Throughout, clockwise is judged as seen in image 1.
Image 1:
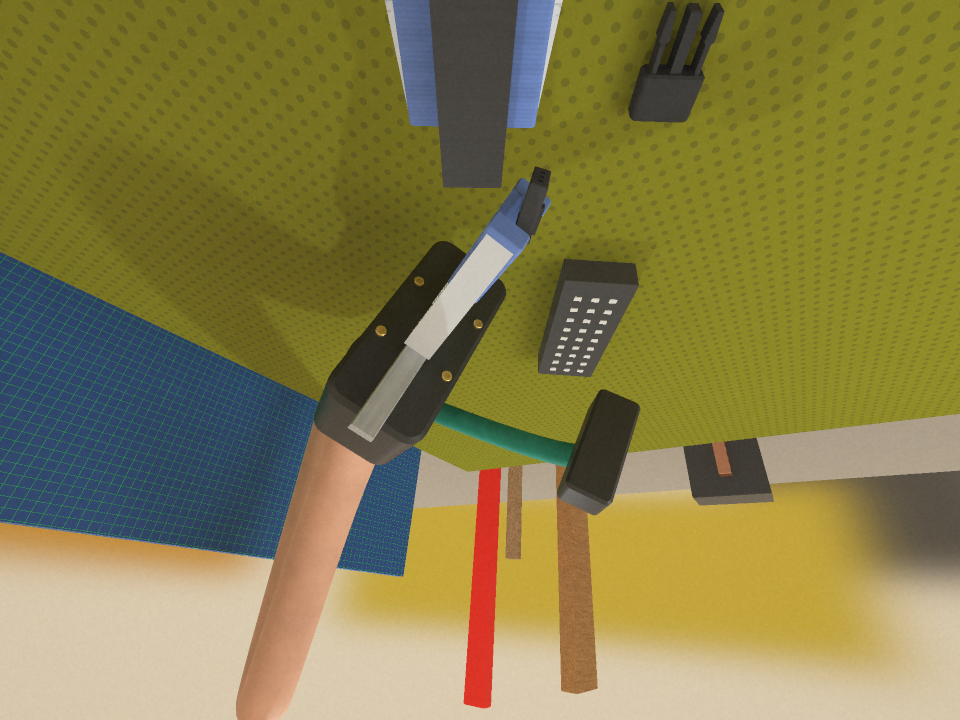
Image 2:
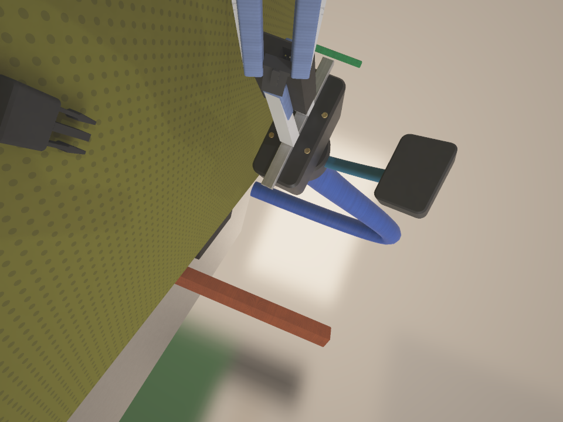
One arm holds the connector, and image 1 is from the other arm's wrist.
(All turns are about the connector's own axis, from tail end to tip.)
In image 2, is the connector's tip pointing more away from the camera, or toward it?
away
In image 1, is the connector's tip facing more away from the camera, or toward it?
toward
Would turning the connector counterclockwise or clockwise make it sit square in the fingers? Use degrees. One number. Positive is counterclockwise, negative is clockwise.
-12
